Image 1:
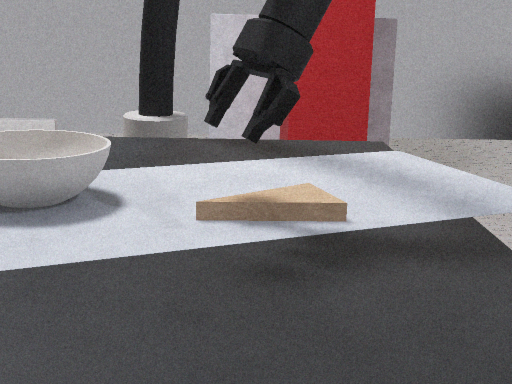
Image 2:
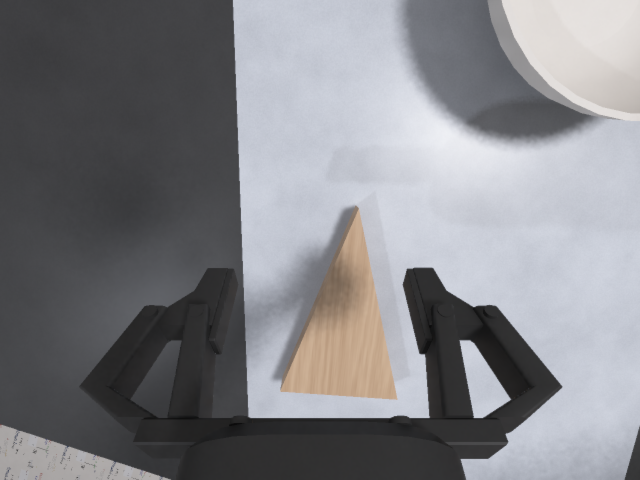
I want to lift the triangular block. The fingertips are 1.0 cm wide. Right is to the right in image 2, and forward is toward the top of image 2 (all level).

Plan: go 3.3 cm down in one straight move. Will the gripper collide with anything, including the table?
No
